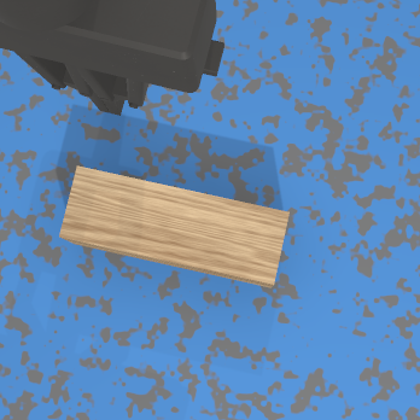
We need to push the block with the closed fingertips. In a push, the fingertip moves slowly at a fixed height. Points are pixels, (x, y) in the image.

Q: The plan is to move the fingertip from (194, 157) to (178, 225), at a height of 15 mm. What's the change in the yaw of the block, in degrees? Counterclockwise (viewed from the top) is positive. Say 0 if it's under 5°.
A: 0
